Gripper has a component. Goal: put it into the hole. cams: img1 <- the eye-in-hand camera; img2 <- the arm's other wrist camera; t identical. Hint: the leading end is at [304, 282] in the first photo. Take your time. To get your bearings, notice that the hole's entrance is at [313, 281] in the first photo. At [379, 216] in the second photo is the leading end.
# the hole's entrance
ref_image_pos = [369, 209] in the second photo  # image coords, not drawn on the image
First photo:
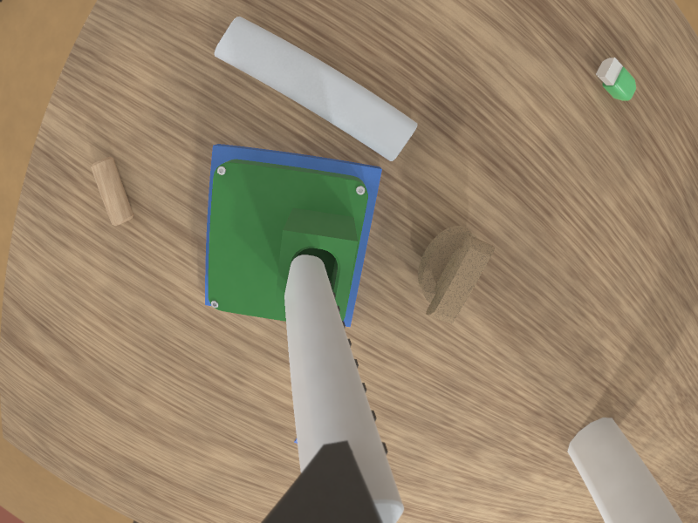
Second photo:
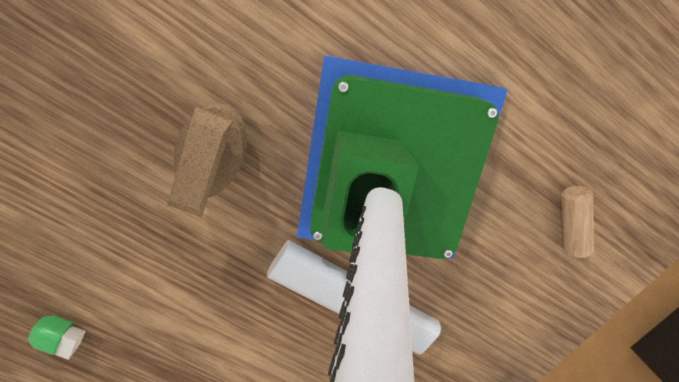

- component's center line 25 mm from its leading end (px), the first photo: [308, 306]
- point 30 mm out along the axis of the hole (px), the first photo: [309, 310]
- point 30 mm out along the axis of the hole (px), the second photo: [376, 239]
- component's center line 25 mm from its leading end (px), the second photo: [377, 241]
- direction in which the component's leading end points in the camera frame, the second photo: [0.12, -0.36, 0.93]
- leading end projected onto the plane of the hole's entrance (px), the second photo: [377, 212]
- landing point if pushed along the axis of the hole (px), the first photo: [304, 278]
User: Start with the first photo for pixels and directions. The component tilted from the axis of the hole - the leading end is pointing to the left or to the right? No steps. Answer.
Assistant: left
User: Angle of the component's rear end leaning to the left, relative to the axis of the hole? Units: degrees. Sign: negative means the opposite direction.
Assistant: -9
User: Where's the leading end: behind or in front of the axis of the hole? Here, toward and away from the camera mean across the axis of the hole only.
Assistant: in front
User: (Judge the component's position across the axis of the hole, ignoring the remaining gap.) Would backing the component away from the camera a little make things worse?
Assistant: No
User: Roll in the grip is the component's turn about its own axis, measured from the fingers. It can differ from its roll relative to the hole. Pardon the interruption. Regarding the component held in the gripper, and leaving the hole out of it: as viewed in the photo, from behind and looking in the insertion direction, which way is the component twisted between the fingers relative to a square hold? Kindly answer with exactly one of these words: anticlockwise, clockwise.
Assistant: clockwise
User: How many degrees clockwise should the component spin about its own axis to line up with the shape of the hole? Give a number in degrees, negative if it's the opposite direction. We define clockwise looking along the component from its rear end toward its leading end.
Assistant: -4
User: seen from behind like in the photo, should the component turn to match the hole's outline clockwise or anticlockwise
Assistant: anticlockwise
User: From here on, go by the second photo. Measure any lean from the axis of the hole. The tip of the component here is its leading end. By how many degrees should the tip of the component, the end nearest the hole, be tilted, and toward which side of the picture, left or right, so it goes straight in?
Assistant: 8° to the left
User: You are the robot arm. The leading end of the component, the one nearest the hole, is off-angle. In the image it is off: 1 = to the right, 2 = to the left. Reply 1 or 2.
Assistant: 1
